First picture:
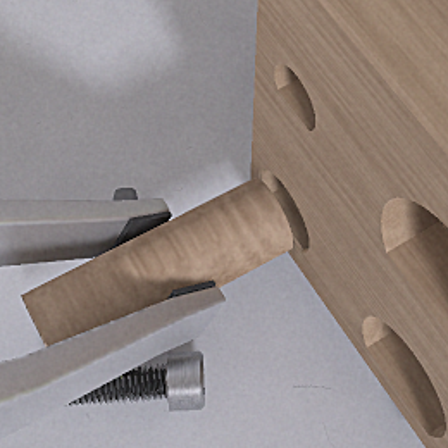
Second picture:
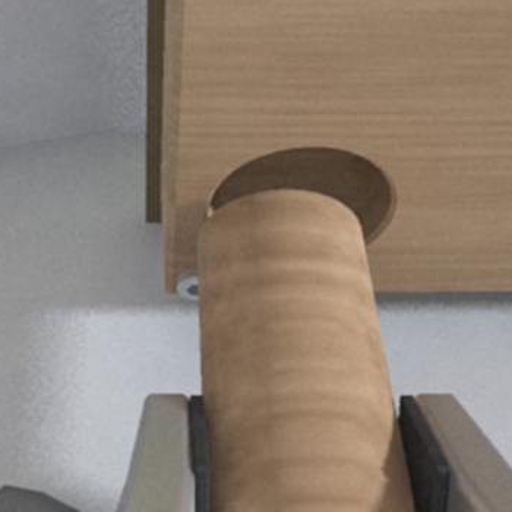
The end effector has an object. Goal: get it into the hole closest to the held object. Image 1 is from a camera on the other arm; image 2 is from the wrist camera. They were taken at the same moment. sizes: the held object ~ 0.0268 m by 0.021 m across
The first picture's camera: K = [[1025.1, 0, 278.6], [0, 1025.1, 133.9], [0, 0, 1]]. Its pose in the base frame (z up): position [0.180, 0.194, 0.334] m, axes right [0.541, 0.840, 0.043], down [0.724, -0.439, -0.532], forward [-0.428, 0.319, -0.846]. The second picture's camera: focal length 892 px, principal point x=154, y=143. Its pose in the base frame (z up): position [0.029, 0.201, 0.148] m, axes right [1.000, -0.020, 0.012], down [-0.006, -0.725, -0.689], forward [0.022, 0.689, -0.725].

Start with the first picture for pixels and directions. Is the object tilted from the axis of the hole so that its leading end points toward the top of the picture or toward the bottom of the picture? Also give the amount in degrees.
1° down

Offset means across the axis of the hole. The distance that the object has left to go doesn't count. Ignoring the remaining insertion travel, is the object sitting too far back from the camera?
Yes.

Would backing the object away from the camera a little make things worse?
Yes

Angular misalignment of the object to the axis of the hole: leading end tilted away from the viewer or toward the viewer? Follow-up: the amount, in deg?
1° toward
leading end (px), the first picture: x=272, y=213
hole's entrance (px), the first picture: x=283, y=210
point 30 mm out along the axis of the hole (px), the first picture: x=204, y=254
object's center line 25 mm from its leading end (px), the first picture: x=206, y=247
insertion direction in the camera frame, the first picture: [0.84, -0.44, 0.32]
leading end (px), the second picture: x=278, y=242
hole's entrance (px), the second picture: x=299, y=212
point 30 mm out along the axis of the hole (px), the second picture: x=328, y=382
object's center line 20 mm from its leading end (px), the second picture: x=290, y=351
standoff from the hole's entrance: 2 mm
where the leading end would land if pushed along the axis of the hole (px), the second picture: x=277, y=232
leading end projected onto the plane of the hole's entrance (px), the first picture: x=277, y=210
